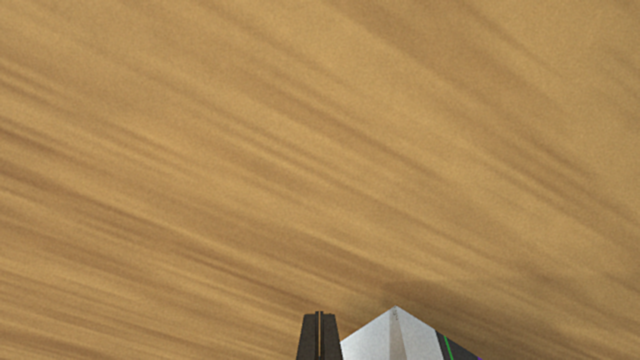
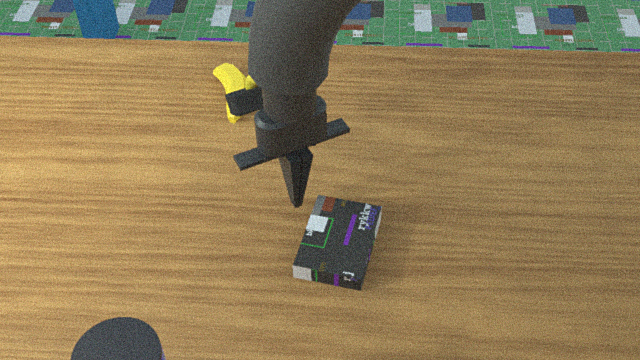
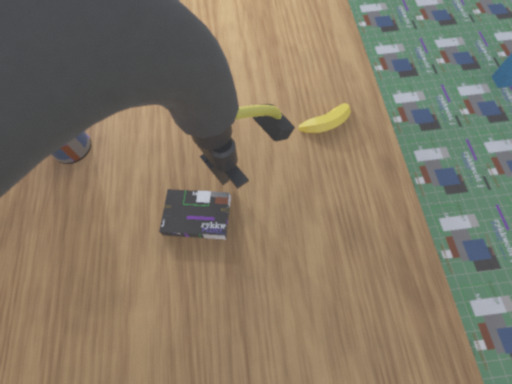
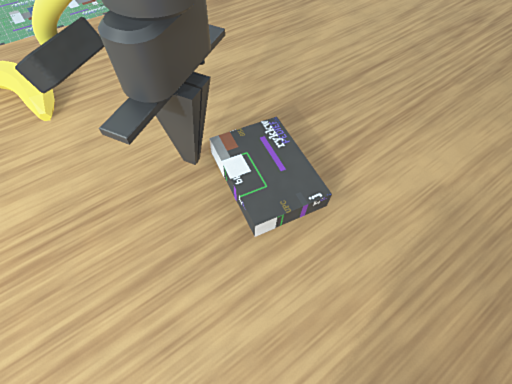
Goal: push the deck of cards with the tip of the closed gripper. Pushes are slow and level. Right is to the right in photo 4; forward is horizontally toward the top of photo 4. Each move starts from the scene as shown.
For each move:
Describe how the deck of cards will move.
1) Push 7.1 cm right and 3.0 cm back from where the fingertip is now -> It slides, and turns counterclockwise by about 25° (seen from above).
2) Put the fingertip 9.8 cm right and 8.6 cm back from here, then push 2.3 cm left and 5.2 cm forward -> It slides along with almost no turn.
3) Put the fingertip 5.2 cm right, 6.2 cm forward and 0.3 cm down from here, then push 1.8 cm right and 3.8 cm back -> It slides, and turns clockwise by about 10° (seen from above).
